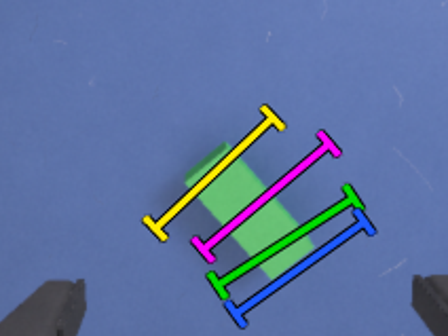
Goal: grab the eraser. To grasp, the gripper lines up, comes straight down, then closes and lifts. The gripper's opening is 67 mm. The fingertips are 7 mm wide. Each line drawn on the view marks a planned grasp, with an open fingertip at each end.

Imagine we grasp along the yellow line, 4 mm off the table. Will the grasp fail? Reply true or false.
false
